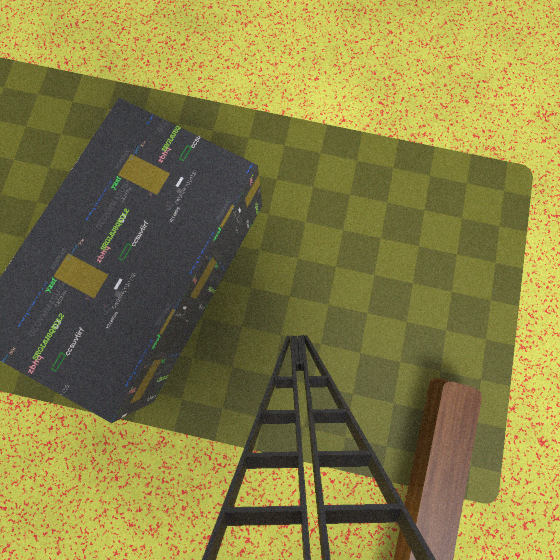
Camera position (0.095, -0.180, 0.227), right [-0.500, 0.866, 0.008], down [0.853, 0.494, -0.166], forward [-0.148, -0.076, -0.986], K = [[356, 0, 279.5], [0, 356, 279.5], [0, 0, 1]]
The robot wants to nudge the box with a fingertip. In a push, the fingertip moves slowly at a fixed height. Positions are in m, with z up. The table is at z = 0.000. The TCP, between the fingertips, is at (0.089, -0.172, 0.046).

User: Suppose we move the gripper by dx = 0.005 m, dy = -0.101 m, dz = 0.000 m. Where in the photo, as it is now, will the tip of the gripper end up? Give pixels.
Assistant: (123, 249)

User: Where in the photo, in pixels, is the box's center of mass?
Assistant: (137, 260)

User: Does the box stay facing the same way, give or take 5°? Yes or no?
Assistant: Yes
